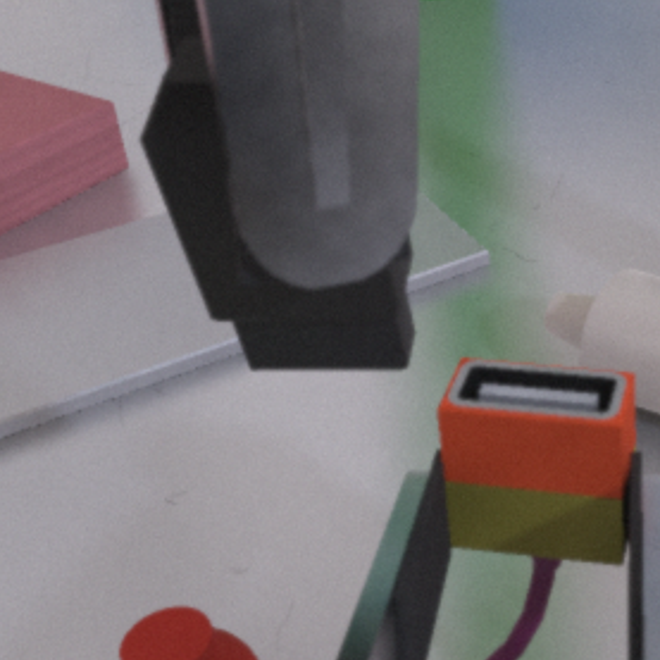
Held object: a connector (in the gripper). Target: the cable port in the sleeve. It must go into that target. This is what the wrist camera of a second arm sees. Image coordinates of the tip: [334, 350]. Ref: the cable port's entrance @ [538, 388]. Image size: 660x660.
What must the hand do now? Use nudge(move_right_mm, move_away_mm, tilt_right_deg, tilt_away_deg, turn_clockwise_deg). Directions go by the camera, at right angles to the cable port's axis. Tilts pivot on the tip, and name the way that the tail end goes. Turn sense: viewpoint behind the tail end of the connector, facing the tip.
nudge(23.9, 0.4, 4, 13, 8)
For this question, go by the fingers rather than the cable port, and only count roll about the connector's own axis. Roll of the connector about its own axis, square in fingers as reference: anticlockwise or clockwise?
clockwise
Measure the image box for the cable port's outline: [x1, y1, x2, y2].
[455, 365, 618, 414]
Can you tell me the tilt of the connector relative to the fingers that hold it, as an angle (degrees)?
22
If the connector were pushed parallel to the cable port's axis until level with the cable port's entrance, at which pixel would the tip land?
[344, 415]
